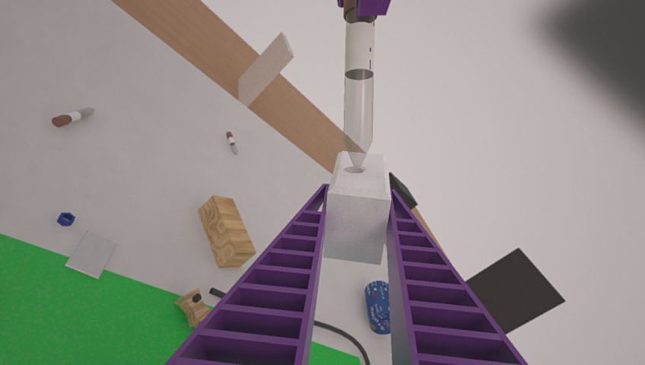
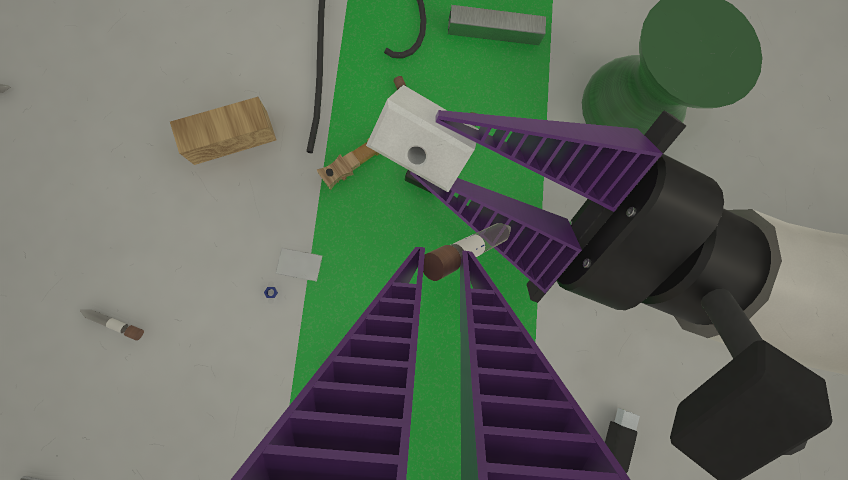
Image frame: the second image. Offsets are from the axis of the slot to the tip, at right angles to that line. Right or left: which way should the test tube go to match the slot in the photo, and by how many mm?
Left, 47 mm
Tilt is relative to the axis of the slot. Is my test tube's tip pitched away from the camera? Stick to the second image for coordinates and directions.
Yes.
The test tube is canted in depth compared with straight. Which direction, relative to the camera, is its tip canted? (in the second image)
Away from the camera
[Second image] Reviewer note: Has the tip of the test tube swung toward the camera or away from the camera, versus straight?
The tip has swung 3° away from the camera.
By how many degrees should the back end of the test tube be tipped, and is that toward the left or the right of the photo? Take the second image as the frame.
29°, toward the right.
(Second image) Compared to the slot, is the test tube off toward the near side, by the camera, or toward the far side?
Toward the far side, 12 mm.
